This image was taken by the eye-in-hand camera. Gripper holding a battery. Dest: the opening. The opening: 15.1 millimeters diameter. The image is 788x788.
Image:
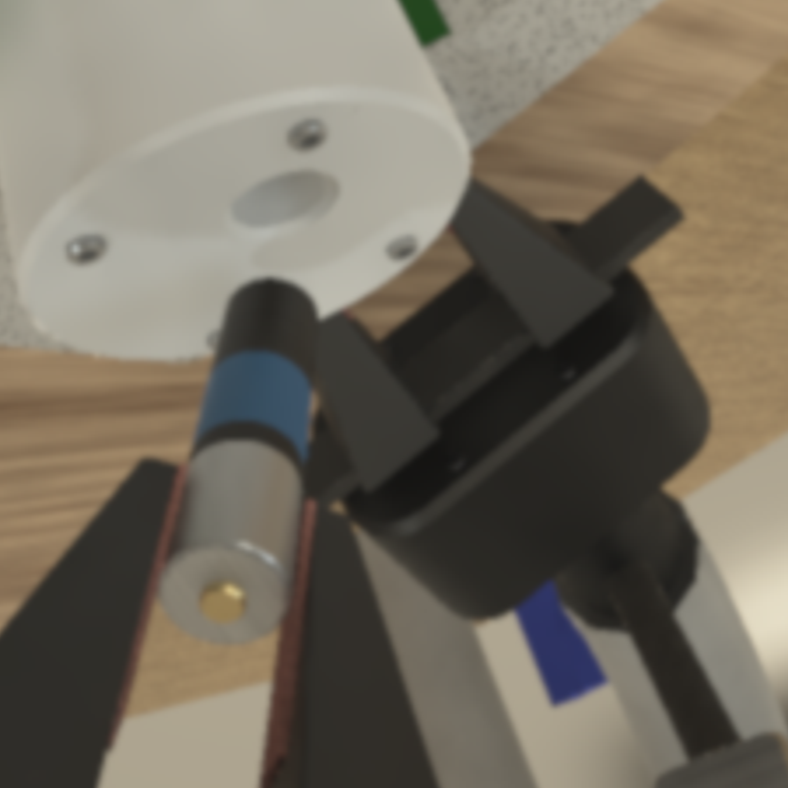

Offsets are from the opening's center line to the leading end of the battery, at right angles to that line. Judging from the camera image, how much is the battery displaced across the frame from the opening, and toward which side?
6.8 mm toward the left
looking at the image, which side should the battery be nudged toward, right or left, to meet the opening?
right
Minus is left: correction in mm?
6.8 mm
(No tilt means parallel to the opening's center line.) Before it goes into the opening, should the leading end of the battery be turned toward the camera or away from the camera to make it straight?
toward
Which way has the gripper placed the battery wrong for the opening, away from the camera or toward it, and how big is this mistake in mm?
Away from the camera, 11.2 mm.
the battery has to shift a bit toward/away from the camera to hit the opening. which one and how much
toward, 11.2 mm
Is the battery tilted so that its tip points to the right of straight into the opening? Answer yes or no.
yes
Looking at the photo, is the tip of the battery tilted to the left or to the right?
To the right.
